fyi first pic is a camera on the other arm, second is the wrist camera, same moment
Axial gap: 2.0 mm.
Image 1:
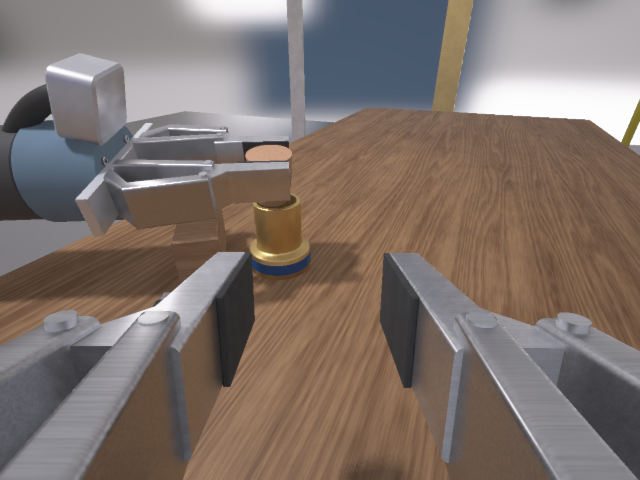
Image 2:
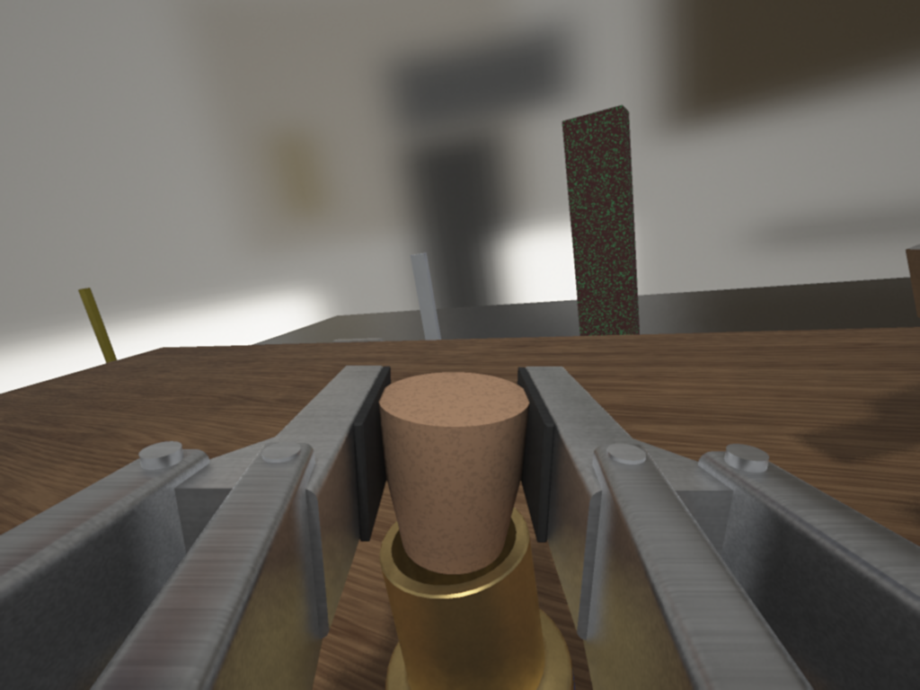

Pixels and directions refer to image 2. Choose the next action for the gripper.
Tilt the held stopper's top 9.2° left, pivoting on its bottom. Move the held stopper 2.6 mm farther from the camera. Then push it straight in.
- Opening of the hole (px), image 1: [276, 200]
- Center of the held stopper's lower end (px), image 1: [272, 198]
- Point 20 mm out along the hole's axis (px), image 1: [274, 173]
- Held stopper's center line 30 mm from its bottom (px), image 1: [269, 159]
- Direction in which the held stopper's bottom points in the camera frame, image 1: [-0.01, 0.78, 0.63]
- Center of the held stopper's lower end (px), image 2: [453, 536]
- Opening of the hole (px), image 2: [453, 536]
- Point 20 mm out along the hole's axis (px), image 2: [439, 458]
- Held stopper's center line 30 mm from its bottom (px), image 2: [454, 411]
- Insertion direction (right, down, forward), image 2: [0.16, 0.95, 0.26]
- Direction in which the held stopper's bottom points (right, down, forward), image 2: [0.00, 0.96, 0.26]
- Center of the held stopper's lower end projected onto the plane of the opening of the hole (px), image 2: [454, 543]
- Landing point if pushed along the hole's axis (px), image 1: [273, 200]
